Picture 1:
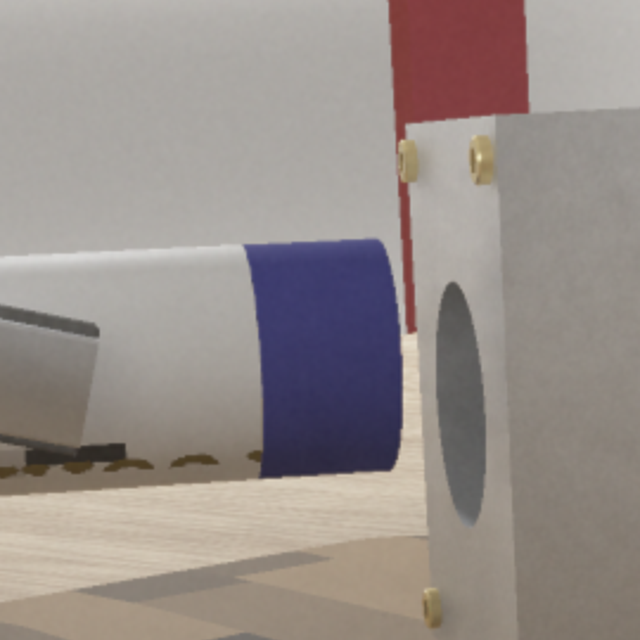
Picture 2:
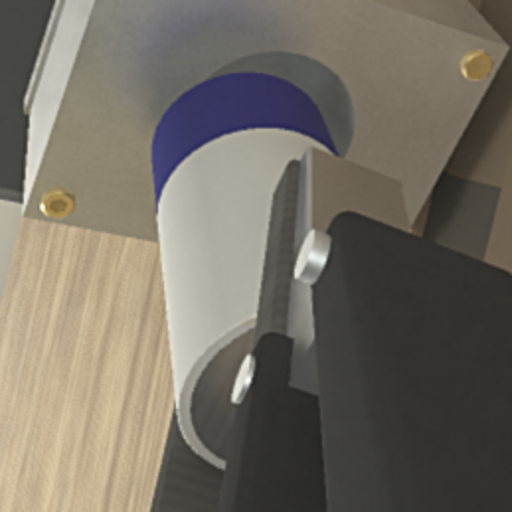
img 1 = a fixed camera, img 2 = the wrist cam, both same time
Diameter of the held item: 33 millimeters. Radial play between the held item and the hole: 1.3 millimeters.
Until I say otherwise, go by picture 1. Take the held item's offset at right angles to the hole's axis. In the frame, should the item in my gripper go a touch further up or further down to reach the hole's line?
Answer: down
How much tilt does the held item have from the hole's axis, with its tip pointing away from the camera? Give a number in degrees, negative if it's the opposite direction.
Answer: 0
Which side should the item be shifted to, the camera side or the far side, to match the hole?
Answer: The far side, 1.0 mm.
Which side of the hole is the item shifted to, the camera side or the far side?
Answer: The camera side, 1.0 mm.
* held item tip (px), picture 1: (385, 355)
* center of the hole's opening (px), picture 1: (459, 405)
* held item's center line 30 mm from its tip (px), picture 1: (175, 367)
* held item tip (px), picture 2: (240, 149)
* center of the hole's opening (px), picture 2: (269, 131)
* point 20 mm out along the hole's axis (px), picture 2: (288, 188)
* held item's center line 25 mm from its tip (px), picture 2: (261, 230)
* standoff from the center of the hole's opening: 10.6 mm
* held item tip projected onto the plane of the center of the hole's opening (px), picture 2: (232, 121)
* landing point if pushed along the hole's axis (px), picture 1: (457, 350)
